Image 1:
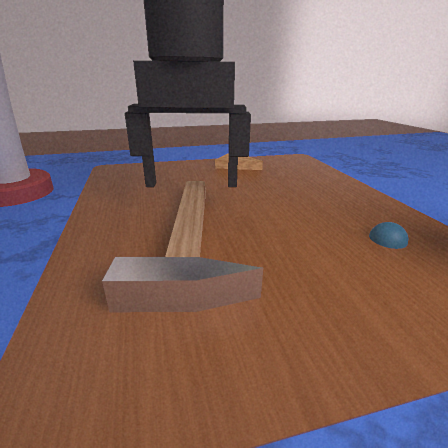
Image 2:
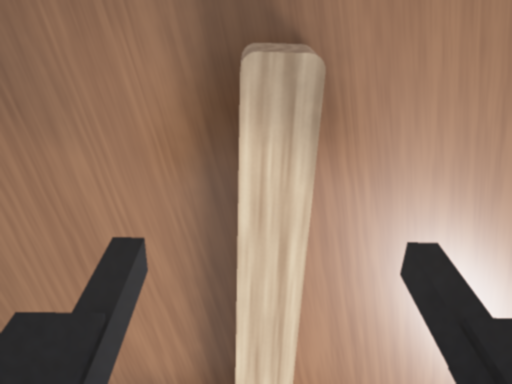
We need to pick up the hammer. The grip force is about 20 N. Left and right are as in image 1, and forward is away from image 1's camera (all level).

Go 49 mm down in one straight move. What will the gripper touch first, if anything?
The table
